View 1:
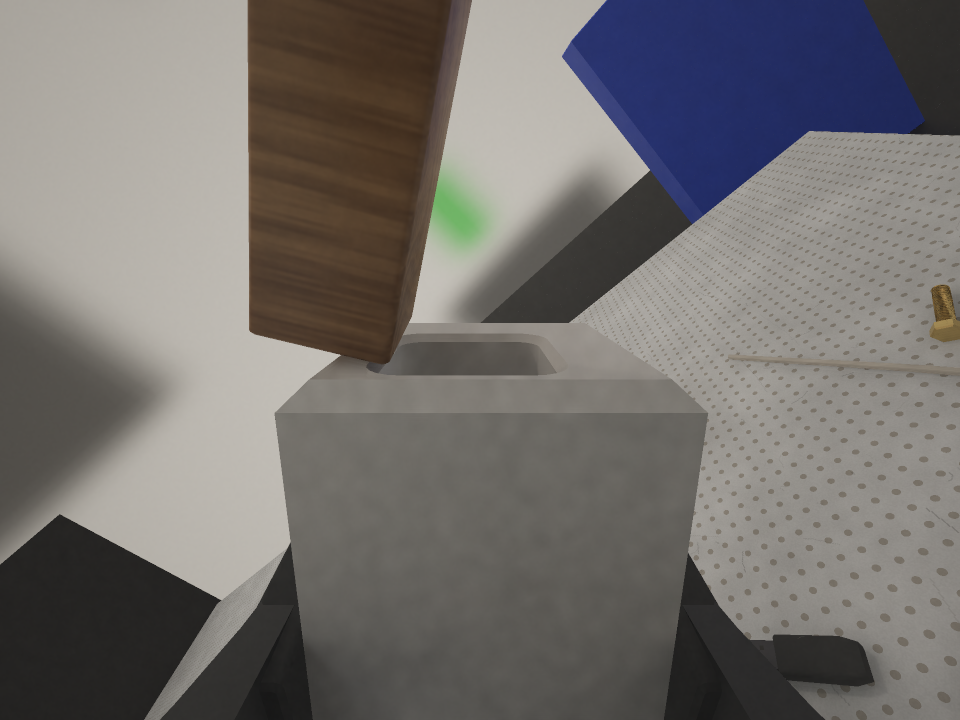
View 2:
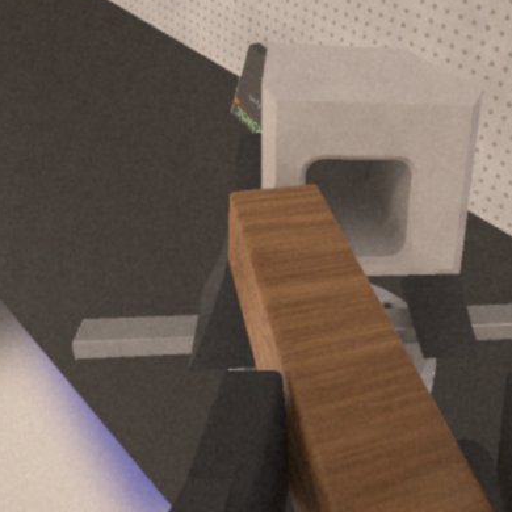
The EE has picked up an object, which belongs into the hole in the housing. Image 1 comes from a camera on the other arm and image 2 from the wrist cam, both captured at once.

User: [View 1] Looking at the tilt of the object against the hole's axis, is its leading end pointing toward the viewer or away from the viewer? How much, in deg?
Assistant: away, 16°

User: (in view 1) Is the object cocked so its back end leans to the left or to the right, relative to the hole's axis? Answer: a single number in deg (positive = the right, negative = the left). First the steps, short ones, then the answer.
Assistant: Leading end at [341, 323]
20 mm back along its center line: [360, 138]
If it were straight, that would be at [326, 138]
The difference has a component of 40.5 px to the right
At about 10.21 px/mm, that's 40.5 / 10.21 = 4.0 mm
Its back end leans asin(4.0 / 20) = 12° that way, so its leading end points to the left
Answer: 12

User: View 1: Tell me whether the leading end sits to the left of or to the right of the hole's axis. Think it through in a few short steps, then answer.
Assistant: Leading end at [341, 323], hole at [468, 350]
Gap along the axis ≈ 3.4 mm
Pushed straight in, it lands at [343, 351]
Its miss has a component of 125.2 px to the left
Scale that way ≈ 8.38 px/mm
Offset = 125.2 / 8.38 = 14.9 mm
Answer: left

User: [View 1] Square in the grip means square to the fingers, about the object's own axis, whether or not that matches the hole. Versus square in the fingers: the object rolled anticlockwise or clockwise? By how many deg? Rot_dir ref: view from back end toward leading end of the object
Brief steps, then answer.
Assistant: Across its leading end, its midline runs from [279, 308] to [401, 338]
Square in the fingers, that would run from [275, 312] to [403, 333]
So it's rolled about 10° clockwise
Answer: clockwise, 10°

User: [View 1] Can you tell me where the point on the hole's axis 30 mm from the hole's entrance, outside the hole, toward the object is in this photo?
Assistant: [467, 69]

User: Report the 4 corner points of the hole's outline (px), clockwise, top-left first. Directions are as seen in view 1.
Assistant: [403, 334], [536, 334], [564, 372], [370, 372]

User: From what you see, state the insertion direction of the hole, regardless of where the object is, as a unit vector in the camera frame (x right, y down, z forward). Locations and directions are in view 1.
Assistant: [0.00, 0.97, 0.24]

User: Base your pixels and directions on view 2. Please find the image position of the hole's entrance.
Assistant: [357, 211]

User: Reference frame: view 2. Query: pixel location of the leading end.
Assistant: [272, 222]

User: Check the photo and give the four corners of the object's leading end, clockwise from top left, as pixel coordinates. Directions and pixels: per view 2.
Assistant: [229, 191], [318, 182], [310, 250], [228, 262]

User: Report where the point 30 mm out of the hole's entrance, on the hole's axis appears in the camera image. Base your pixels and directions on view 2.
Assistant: [390, 305]

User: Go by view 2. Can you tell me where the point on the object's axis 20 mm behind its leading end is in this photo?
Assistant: [305, 307]

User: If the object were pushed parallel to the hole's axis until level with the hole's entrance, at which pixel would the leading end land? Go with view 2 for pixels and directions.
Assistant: [272, 214]
